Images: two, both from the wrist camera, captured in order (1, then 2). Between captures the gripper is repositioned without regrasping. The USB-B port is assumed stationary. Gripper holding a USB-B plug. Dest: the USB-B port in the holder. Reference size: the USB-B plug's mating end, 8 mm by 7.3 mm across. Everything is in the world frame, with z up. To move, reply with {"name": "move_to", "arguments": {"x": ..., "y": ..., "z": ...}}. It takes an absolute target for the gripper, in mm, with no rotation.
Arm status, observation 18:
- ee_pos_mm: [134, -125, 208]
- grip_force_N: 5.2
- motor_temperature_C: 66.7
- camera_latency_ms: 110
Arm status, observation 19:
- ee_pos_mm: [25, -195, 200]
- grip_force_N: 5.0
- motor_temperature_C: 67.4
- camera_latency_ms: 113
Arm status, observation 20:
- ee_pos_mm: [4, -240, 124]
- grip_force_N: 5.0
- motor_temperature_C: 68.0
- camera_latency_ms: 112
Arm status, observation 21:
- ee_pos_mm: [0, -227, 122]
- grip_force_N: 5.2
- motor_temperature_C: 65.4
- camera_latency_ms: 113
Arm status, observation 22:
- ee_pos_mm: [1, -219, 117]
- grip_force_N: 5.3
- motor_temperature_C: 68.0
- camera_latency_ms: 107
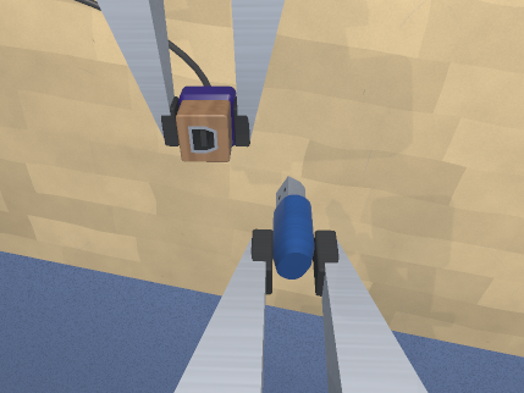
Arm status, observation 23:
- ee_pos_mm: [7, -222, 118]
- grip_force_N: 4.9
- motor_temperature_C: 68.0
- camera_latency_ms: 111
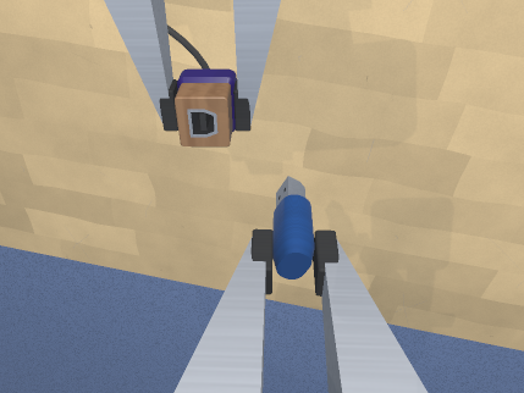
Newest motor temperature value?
68.0 C

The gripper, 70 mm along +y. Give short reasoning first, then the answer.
Now at [7, -222, 118]
Move by [0, 70, 0]
x: 7 + 0 = 7
y: -222 + 70 = -152
z: 118 + 0 = 118
So: {"name": "move_to", "arguments": {"x": 7, "y": -152, "z": 118}}

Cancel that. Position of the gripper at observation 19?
[25, -195, 200]
